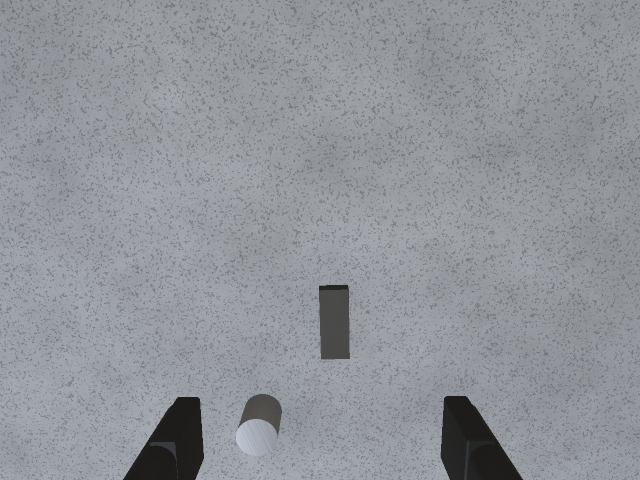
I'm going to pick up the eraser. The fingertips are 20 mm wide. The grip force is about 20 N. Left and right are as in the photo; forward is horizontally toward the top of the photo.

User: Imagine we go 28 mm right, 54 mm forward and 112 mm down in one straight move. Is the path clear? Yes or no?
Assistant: Yes
